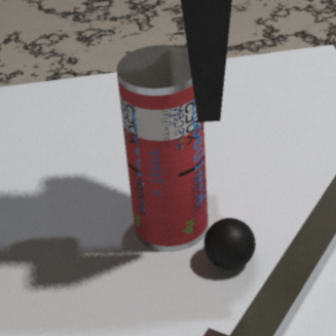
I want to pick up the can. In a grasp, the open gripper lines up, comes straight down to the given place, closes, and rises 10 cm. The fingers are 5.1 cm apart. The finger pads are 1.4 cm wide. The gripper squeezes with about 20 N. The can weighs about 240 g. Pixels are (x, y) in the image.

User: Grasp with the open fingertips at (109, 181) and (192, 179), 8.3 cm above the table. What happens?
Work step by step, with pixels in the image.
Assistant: Way in: clear.
Between the pads: nothing. They close 1.7 cm to the side of it.
Answer: The fingers miss it, and close on air.
